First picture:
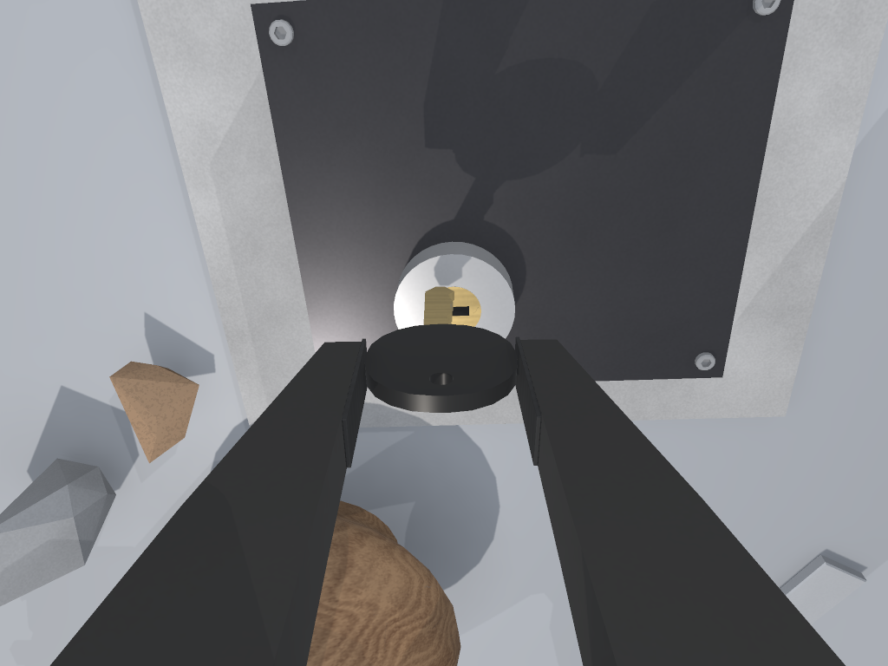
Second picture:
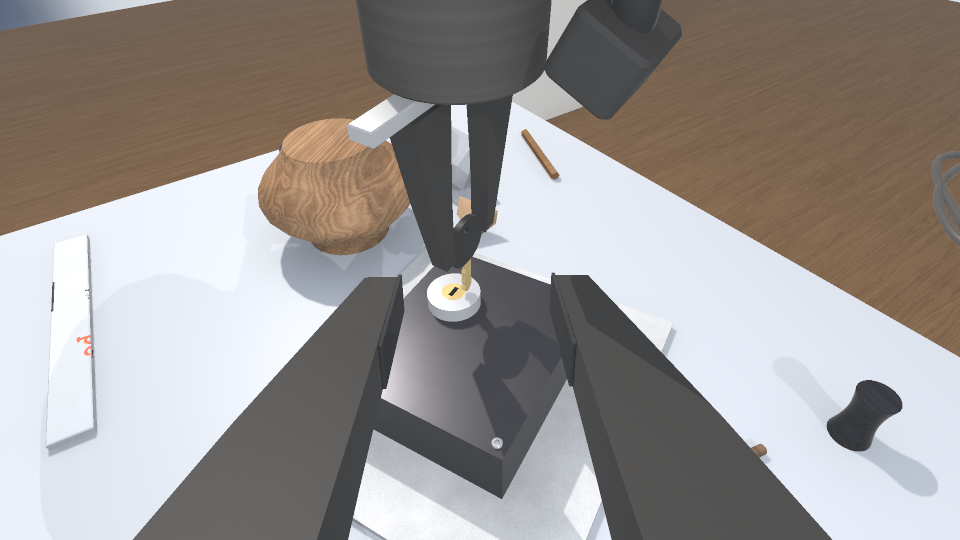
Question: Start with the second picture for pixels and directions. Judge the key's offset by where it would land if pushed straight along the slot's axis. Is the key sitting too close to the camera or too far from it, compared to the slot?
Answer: Too close
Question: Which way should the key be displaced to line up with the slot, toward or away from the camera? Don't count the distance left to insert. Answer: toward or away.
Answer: away
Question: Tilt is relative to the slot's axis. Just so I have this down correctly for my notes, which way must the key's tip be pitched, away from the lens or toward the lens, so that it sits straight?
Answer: Toward
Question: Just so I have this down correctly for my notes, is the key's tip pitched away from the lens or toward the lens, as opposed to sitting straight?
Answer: Away
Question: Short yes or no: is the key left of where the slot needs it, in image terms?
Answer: No
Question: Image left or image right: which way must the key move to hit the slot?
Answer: Image left
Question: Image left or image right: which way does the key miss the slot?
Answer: Image right
